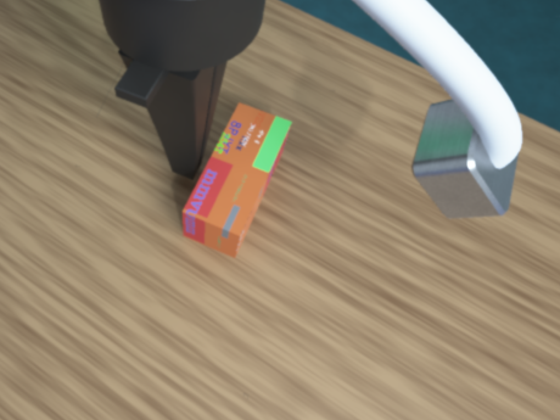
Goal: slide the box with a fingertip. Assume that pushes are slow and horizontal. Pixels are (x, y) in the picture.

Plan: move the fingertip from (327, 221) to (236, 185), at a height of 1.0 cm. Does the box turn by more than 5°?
No.
